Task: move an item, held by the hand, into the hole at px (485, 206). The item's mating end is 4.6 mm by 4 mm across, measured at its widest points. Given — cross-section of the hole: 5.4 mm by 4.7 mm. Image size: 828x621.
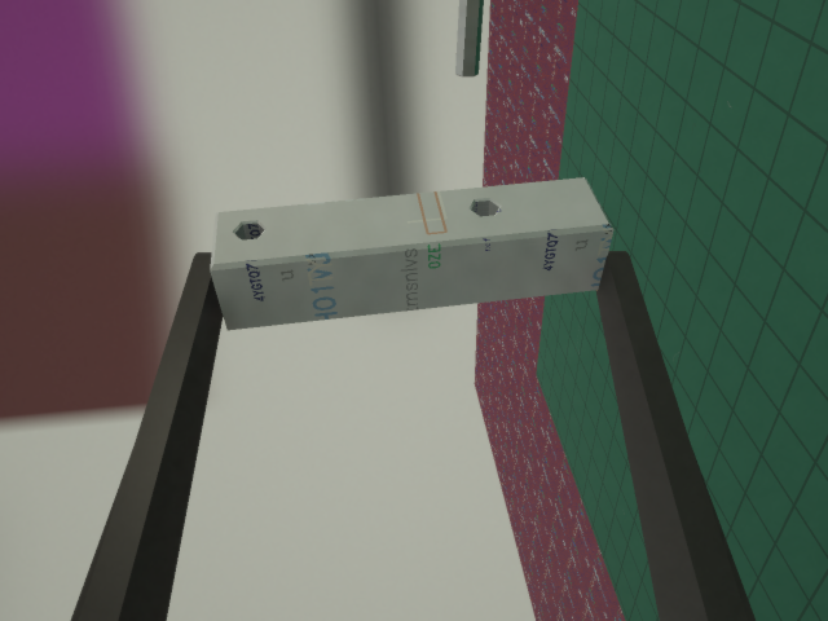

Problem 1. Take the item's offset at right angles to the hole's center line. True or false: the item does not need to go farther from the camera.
True
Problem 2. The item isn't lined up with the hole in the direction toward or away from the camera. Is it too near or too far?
Too far
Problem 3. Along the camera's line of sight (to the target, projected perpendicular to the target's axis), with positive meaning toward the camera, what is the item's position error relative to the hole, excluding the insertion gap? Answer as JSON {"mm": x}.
{"mm": -20.6}
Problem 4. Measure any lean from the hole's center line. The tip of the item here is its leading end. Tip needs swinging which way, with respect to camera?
Away from the camera.
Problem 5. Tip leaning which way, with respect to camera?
Toward the camera.
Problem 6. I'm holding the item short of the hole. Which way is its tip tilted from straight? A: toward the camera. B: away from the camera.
A
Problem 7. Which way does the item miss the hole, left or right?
left
